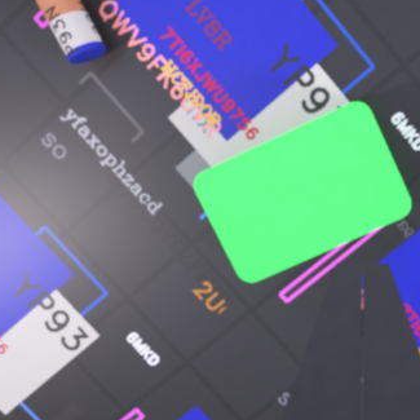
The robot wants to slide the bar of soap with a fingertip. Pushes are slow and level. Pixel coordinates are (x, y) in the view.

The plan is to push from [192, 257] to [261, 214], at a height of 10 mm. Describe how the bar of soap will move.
It slides along with almost no turn.
